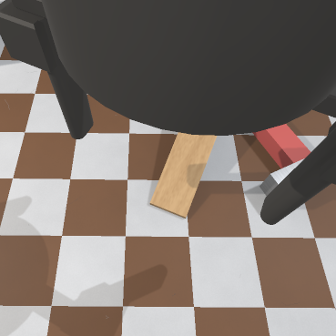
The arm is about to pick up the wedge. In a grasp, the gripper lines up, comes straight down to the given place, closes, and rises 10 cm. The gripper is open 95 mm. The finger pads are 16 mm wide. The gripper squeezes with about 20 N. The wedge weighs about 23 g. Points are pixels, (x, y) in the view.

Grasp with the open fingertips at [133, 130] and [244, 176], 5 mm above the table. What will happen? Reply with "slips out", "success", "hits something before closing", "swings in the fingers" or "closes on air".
success
